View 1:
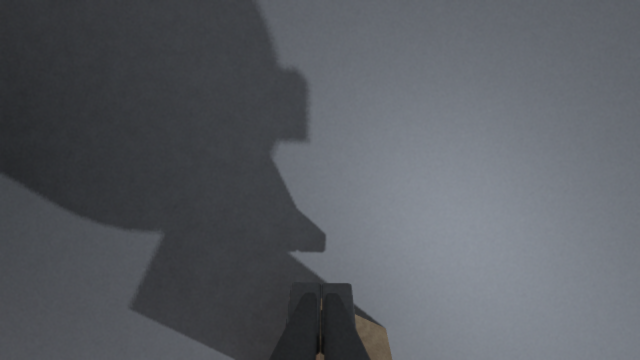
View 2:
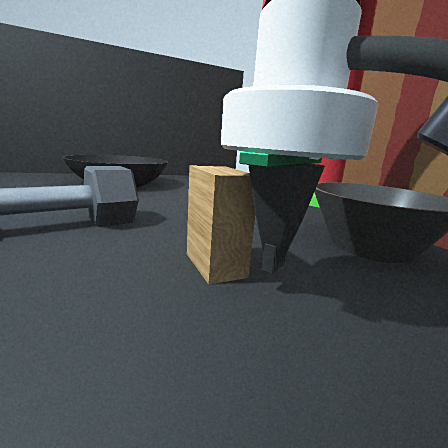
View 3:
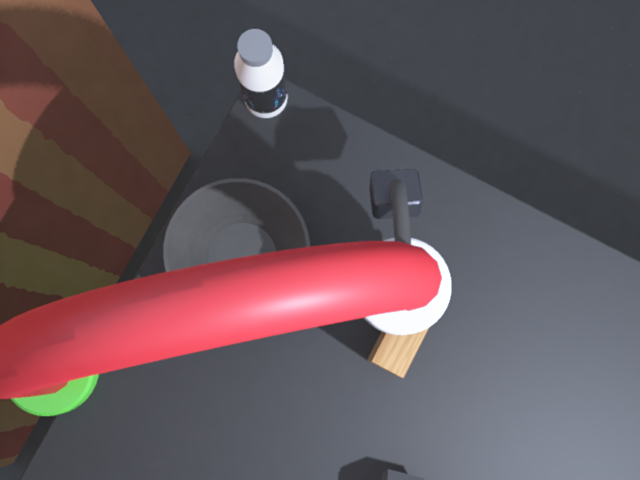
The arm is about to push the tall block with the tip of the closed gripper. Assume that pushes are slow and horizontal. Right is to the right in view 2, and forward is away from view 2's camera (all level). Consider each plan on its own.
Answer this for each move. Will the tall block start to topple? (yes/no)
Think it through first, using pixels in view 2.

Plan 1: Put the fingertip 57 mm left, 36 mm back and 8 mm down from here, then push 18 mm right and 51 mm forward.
Center of mass: (218, 220)
Path: (182, 302) to (216, 264)
The push is 8 mm up, and the edge of the base is 31 mm past the center of mass.
Tipping takes table friction over about 3.9, and most tables have less.
Answer: no

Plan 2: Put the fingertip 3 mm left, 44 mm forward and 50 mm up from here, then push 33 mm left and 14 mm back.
Center of mass: (218, 220)
Path: (268, 185) to (226, 185)
The push is 65 mm up, and the edge of the base is 16 mm past the center of mass.
Tipping takes table friction over about 0.2, and most tables have more.
Answer: yes

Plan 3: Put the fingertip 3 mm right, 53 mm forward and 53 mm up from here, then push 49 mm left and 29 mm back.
Center of mass: (218, 220)
Path: (272, 180) to (211, 181)
The push is 68 mm up, and the edge of the base is 16 mm past the center of mass.
Tipping takes table friction over about 0.2, and most tables have more.
Answer: yes

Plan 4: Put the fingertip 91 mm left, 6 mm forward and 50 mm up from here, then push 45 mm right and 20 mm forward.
Center of mass: (218, 220)
Path: (142, 185) to (213, 185)
The push is 65 mm up, and the edge of the base is 16 mm past the center of mass.
Tipping takes table friction over about 0.2, and most tables have more.
Answer: yes

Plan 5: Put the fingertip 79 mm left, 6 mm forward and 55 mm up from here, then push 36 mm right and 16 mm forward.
Center of mass: (218, 220)
Path: (159, 178) to (216, 179)
The push is 70 mm up, and the edge of the base is 16 mm past the center of mass.
Tipping takes table friction over about 0.2, and most tables have more.
Answer: yes
